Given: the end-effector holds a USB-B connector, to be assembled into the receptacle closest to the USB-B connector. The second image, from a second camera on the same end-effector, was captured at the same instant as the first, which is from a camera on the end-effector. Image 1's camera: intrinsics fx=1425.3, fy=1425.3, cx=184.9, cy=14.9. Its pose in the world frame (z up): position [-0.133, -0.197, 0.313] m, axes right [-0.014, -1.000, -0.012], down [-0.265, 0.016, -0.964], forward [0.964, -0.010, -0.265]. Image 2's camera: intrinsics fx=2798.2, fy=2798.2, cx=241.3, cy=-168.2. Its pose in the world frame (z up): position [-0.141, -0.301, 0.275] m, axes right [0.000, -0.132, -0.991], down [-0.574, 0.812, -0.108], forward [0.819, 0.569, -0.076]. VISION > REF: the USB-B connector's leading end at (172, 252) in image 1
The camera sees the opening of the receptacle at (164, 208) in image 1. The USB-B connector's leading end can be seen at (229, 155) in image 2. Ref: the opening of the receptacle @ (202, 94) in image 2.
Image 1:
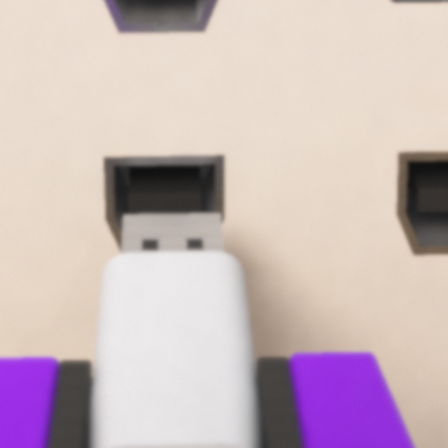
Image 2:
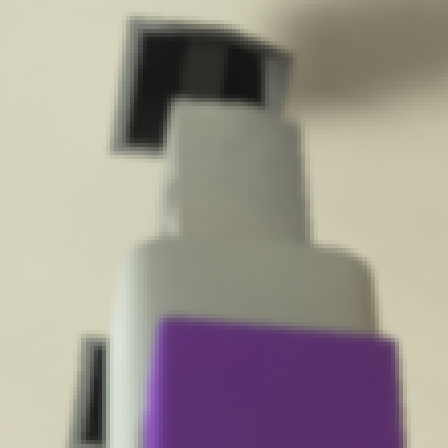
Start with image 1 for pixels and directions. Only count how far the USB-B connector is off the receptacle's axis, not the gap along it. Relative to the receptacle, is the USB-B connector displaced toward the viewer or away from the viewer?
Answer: Away from the viewer
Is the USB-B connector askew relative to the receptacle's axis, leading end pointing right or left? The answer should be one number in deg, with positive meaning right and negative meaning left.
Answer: 0
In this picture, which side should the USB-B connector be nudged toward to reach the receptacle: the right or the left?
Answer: It should be nudged toward the left.
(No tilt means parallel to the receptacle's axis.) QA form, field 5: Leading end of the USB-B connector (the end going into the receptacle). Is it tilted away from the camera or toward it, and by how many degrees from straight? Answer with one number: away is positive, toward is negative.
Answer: -3°
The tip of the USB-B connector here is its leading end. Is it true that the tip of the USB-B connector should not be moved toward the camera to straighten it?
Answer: Yes
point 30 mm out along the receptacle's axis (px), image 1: (164, 386)
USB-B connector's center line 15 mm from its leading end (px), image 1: (173, 347)
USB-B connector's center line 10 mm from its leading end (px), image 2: (237, 282)
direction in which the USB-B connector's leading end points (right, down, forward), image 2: [-0.05, -0.58, 0.82]
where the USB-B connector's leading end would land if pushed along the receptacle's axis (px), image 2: (229, 89)
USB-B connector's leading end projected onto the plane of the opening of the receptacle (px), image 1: (172, 224)
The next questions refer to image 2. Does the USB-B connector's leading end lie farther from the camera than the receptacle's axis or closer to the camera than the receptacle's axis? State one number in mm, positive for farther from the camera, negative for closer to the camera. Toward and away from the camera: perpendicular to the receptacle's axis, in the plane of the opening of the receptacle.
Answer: -0.4
